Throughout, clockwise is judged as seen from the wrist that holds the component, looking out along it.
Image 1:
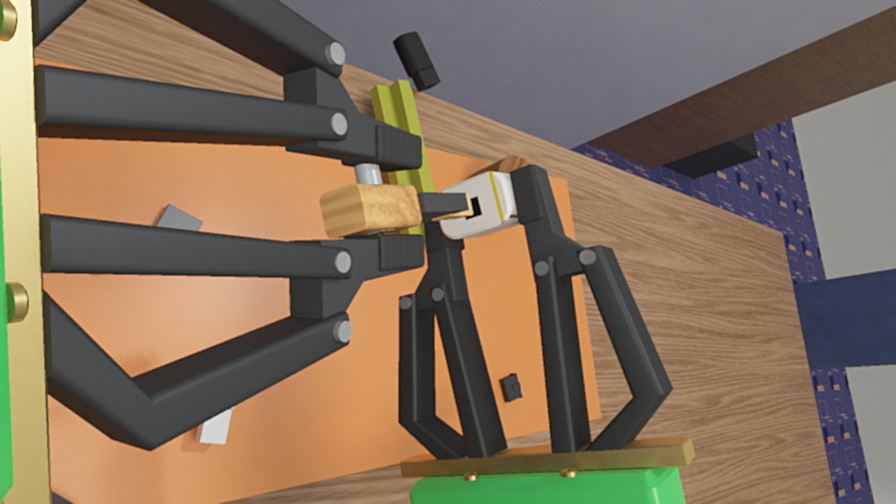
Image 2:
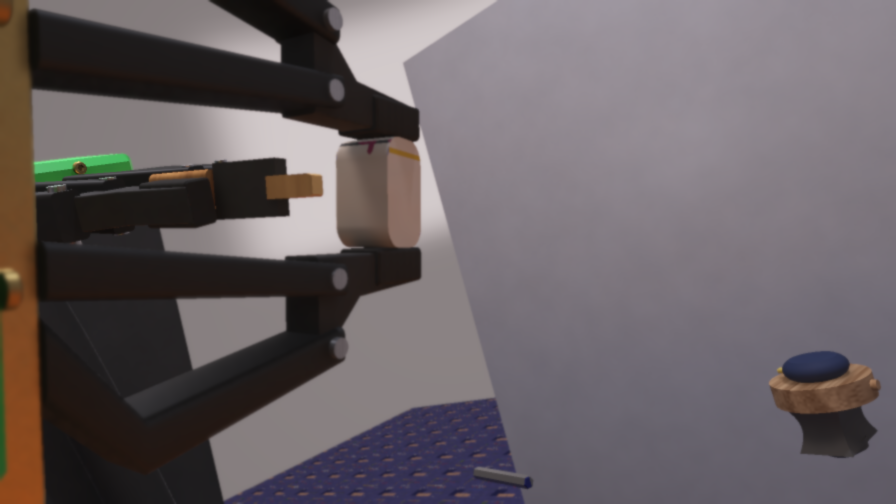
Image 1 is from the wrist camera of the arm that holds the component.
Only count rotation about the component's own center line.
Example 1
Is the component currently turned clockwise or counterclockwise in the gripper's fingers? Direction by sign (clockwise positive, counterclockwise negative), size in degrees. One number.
-10
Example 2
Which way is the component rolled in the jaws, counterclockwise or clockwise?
Counterclockwise
